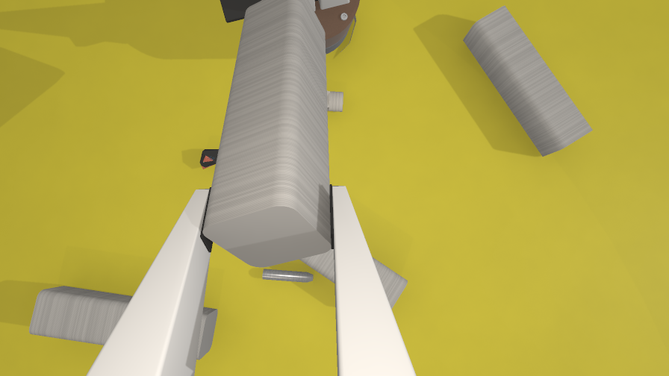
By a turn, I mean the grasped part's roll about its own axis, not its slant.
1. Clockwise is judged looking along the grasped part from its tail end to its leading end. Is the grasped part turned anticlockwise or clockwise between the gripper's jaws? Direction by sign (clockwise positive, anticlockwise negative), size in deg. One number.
-25

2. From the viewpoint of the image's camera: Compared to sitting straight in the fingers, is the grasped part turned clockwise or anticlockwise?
Anticlockwise

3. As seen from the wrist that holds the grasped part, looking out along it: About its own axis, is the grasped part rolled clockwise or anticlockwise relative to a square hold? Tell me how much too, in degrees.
25° anticlockwise
